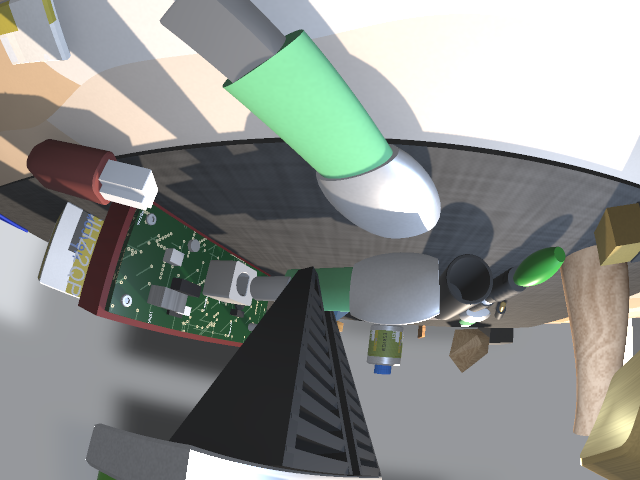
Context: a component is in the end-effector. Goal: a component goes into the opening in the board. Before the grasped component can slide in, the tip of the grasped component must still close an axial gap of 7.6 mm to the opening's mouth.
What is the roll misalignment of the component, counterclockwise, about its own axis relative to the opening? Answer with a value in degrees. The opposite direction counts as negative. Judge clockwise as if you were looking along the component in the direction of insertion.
-4
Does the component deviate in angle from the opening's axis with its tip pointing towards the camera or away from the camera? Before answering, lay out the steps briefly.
If it were straight, the component would be seen about 55° from end-on
It's seen about 52° from end-on
Its back end leans 55 - 52 = 3° towards the camera, so its tip points away from the camera
=> Away
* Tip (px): (256, 288)
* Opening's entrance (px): (243, 284)
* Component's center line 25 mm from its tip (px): (312, 289)
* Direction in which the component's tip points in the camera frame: [-0.90, 0.08, 0.43]
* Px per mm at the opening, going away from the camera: 1.4
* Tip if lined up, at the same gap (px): (258, 285)
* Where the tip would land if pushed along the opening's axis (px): (242, 287)
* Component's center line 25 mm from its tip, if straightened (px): (313, 292)
